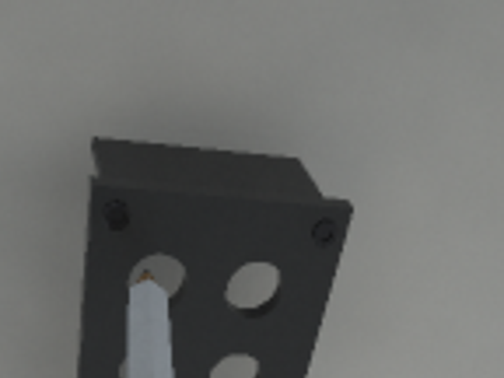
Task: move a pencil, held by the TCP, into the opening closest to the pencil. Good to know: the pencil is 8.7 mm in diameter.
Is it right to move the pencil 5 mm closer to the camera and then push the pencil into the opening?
No. That move goes the wrong way. Swing the pencil's back end 5° right and 8° farther from the camera, pivoting on its leading end. Move the pencil 5 mm farther from the camera. Then guide it straight in.
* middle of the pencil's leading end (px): (146, 271)
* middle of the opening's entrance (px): (157, 284)
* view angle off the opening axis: 28°
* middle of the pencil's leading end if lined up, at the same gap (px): (159, 291)
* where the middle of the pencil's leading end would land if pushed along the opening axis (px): (144, 264)
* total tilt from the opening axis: 9°
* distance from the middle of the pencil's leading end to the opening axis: 6 mm
